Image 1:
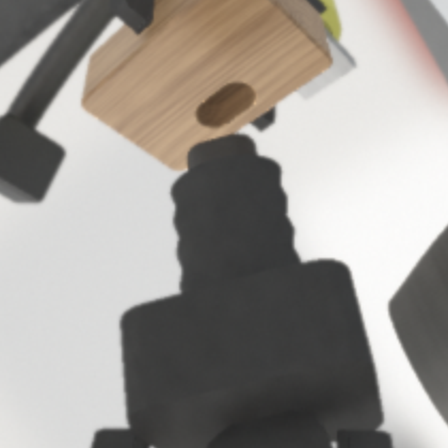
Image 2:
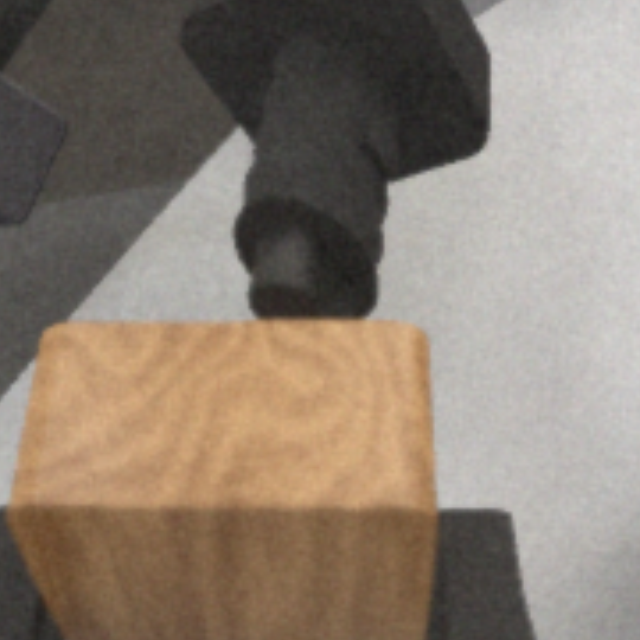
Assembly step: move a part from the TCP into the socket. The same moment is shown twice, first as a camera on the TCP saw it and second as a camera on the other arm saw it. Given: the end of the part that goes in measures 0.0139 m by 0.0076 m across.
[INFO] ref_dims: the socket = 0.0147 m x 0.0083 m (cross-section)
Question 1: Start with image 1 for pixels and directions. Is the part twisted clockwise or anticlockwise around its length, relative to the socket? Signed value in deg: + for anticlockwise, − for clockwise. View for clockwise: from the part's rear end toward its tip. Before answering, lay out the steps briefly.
Across its tip, its midline runs from (189, 158) to (253, 141)
Matched to the socket, that would run from (197, 167) to (245, 131)
So it's rolled about 28° clockwise
Answer: -28
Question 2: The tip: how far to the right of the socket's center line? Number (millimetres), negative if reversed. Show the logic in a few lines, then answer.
Tip at (220, 149), socket at (225, 105)
Gap along the axis ≈ 19.4 mm
Pushed straight in, it lands at (218, 91)
Its miss has a component of 6.9 px to the left
Scale that way ≈ 4.61 px/mm
Offset = 6.9 / 4.61 = 1.5 mm
Answer: -1.5
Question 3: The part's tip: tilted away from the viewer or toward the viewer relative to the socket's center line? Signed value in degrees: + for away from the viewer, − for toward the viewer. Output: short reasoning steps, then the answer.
If it were straight, the part would be seen about 42° from end-on
It's seen about 46° from end-on
Its rear end leans 46 - 42 = 4° away from the viewer, so its tip points toward the viewer
Answer: -4
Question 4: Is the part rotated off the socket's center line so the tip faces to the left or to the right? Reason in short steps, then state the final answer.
Tip at (220, 149)
50 mm back along its center line: (257, 378)
If it were straight, that would be at (235, 370)
The difference has a component of 21.4 px to the right
At about 6.43 px/mm, that's 21.4 / 6.43 = 3.3 mm
Its rear end leans asin(3.3 / 50) = 4° that way, so its tip points to the left
Answer: Left
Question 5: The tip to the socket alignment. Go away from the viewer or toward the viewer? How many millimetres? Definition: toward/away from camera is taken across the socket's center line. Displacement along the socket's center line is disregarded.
4.2 mm away
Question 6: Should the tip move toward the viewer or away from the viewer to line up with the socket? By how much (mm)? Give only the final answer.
4.2 mm away
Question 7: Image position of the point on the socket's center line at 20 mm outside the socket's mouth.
(229, 166)
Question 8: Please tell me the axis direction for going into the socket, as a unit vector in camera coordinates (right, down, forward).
[-0.13, -0.86, 0.50]
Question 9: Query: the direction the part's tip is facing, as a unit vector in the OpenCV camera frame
[-0.19, -0.88, 0.43]
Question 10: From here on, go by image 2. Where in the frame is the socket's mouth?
(334, 470)
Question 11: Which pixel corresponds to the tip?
(297, 324)
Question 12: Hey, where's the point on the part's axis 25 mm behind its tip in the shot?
(323, 168)
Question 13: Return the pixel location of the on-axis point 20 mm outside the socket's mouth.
(336, 310)
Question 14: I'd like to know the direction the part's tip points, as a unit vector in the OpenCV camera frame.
[-0.09, 0.79, -0.60]
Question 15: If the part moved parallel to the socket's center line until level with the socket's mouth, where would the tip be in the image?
(291, 478)
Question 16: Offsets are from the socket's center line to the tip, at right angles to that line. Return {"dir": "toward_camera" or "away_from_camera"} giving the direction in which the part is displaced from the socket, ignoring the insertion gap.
{"dir": "away_from_camera"}
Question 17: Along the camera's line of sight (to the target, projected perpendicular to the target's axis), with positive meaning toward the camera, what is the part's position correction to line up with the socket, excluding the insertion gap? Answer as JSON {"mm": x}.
{"mm": 1.7}
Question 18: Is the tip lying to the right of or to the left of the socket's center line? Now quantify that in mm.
4.1 mm left
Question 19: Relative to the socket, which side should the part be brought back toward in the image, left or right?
Right
